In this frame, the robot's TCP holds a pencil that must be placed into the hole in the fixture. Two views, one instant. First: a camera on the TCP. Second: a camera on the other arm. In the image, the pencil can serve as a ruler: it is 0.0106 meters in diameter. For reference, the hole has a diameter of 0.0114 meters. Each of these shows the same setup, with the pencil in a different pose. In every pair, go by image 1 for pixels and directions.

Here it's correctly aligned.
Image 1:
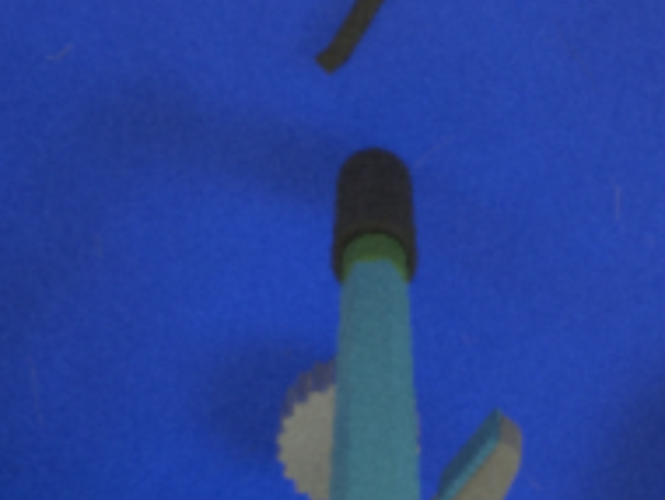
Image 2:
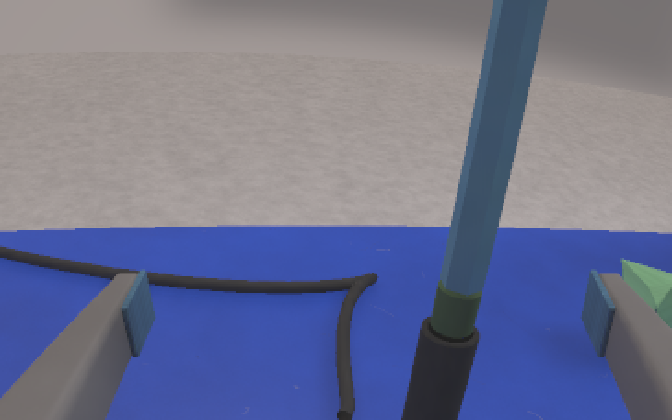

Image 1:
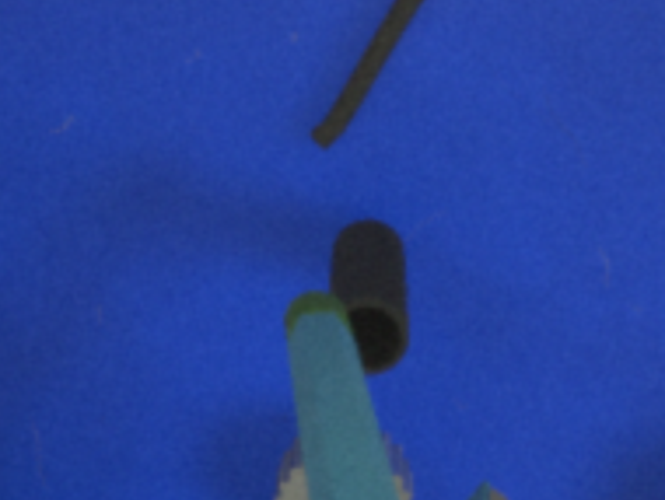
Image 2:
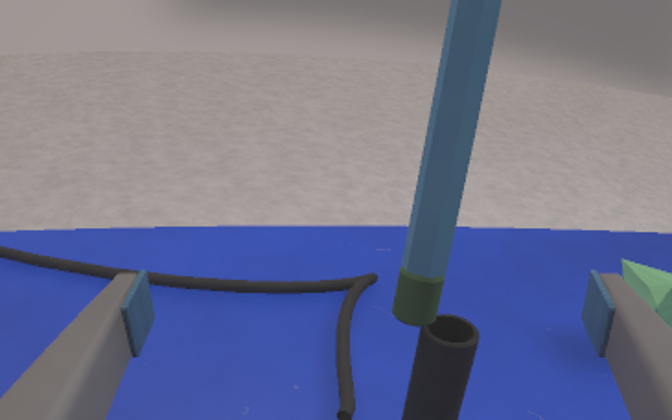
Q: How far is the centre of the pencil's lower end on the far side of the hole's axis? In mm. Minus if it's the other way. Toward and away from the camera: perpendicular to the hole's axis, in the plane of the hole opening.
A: -4
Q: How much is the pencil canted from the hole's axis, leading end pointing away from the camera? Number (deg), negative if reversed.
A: 5
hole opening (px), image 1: [367, 338]
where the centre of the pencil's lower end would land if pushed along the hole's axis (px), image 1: [315, 313]
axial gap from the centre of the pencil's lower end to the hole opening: 3 mm
